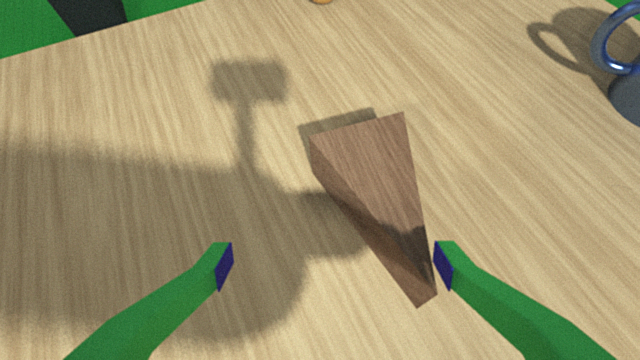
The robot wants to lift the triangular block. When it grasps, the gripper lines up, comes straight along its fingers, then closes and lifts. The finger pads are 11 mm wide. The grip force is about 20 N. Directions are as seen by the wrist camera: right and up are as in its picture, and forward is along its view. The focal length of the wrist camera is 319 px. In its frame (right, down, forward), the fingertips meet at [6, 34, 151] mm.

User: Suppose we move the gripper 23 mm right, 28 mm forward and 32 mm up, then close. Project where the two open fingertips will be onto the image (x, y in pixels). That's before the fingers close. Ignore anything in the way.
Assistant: [287, 185] and [456, 182]

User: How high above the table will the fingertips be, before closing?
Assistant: 43 mm

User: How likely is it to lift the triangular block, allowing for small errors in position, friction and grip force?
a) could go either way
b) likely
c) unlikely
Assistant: a

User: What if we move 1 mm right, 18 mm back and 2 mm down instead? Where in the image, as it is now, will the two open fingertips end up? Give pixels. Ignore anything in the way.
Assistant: [224, 265] and [452, 264]

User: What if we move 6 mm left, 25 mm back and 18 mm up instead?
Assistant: [202, 220] and [441, 218]

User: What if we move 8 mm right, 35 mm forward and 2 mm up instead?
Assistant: [263, 234] and [426, 233]
